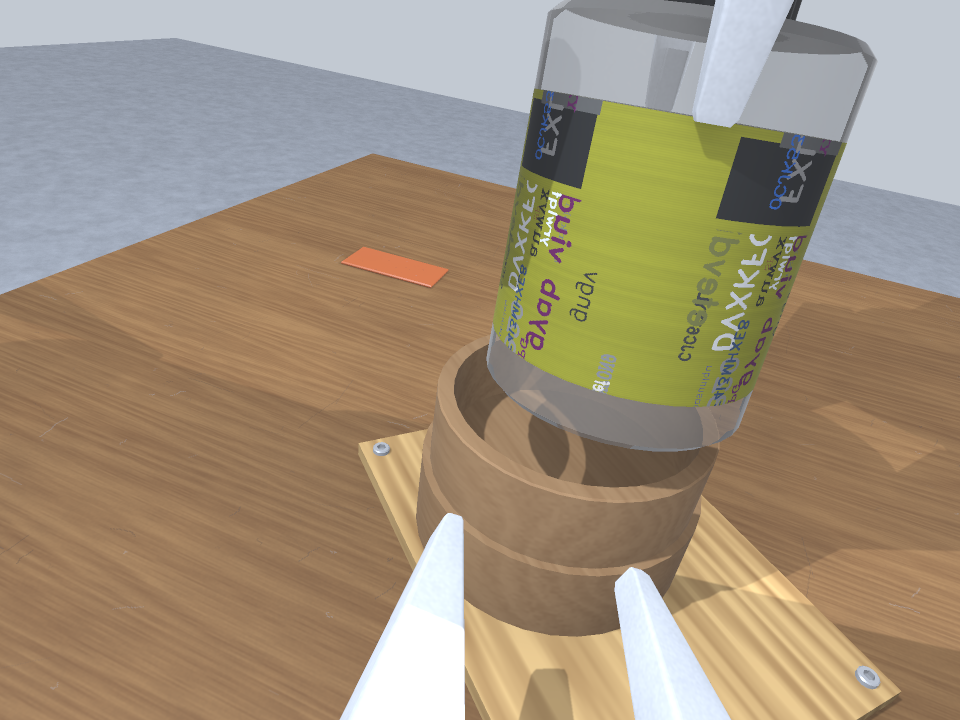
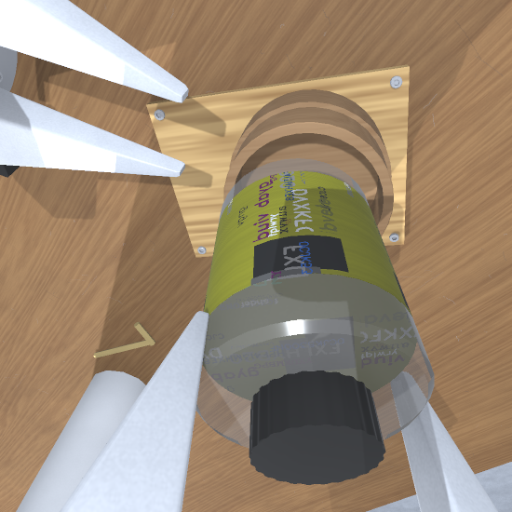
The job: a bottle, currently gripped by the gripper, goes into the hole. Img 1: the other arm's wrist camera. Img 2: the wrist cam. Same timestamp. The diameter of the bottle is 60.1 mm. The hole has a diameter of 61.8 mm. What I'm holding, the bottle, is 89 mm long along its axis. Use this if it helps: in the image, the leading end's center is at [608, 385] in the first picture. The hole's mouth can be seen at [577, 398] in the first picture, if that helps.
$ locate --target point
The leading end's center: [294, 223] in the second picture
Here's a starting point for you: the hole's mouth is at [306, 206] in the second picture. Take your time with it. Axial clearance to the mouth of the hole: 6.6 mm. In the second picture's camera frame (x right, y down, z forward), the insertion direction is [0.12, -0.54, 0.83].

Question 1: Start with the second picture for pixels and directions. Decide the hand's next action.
Swing the bottle's rear end 7° left and 4° towards the camera, pivoting on its leading end. Shift the bottle 4.2 mm right and 4.9 mm towards the camera. Then push it straight in.
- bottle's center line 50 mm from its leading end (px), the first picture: [667, 172]
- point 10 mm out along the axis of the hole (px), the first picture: [586, 365]
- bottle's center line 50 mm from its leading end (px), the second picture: [303, 320]
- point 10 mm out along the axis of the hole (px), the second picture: [305, 218]
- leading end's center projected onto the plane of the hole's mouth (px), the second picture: [295, 215]
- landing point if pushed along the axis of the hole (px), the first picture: [602, 407]

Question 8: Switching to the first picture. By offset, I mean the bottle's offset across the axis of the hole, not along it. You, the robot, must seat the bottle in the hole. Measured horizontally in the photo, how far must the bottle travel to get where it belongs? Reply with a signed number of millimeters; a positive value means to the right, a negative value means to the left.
-6.4 mm
